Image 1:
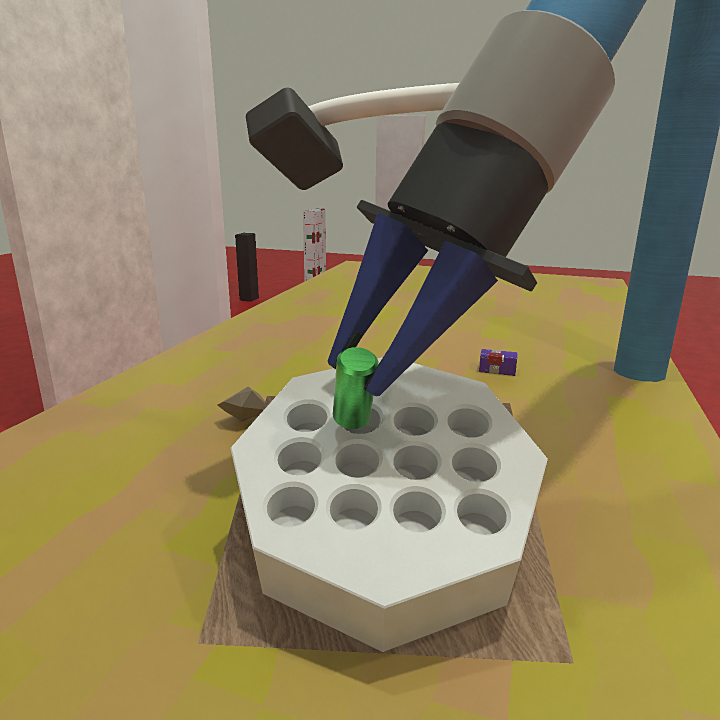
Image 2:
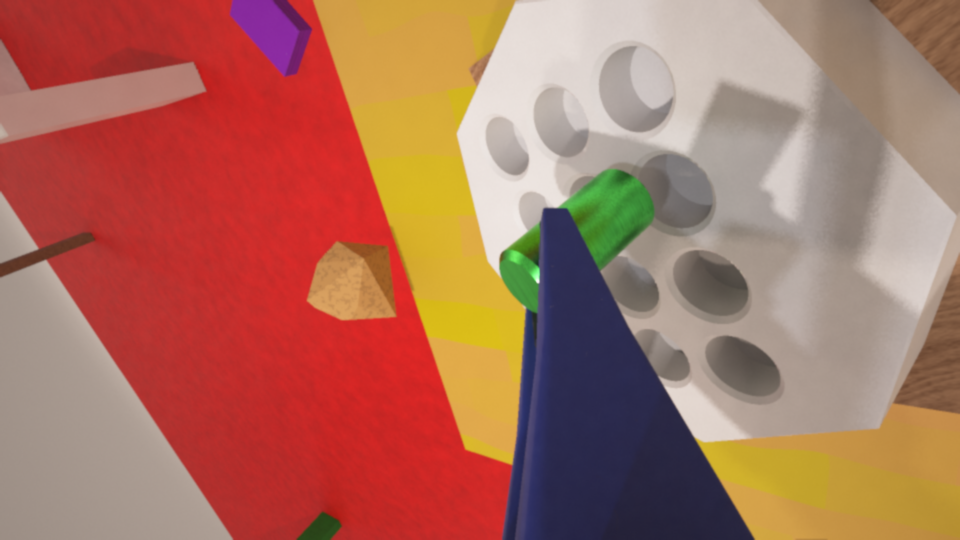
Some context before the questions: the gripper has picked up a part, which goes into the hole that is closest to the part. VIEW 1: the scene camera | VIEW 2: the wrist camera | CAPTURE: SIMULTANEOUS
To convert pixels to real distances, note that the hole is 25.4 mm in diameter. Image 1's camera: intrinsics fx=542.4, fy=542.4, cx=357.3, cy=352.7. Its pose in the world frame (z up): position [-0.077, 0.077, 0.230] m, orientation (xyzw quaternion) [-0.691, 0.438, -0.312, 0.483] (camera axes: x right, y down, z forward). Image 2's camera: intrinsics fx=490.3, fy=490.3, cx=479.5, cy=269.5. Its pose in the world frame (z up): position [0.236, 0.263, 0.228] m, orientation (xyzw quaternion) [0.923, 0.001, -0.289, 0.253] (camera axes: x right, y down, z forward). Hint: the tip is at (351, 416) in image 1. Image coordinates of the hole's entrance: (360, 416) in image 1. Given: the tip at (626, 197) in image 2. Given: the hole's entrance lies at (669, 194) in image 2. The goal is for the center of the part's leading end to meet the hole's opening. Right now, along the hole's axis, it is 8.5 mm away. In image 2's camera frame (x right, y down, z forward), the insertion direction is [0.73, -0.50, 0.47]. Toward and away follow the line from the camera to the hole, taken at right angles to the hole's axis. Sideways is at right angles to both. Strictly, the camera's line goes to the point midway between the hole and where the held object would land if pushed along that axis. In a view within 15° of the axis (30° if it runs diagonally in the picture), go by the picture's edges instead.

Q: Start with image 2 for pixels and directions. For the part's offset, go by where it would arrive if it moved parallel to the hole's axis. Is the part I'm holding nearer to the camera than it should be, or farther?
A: It's farther than it should be.
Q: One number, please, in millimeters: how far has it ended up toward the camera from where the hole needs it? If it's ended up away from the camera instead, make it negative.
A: -6.3 mm
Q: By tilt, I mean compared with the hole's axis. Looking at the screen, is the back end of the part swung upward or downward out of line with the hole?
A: downward
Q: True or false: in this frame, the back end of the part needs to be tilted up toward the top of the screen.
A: True
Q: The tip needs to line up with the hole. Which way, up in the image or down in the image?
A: down
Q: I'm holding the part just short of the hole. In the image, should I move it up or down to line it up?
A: down
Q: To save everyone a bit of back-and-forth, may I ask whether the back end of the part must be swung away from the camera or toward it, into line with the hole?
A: Toward
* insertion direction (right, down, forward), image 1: [0.01, 0.79, 0.61]
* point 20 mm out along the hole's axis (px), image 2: (632, 224)
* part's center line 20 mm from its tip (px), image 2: (585, 232)
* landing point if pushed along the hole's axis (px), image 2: (642, 186)
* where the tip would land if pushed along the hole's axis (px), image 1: (351, 426)
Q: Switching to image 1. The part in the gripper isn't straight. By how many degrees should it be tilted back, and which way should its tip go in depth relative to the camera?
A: 5°, tip toward the camera
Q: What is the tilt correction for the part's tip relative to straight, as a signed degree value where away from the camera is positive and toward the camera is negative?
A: -5°
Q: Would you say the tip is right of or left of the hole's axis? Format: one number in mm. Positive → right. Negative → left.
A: -5.3
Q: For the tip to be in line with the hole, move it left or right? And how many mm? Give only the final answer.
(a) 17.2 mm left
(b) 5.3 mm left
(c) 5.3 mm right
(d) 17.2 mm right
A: c
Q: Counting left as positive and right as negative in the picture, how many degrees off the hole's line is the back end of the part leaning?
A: -5°
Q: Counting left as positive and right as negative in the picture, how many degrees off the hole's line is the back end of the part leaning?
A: -5°
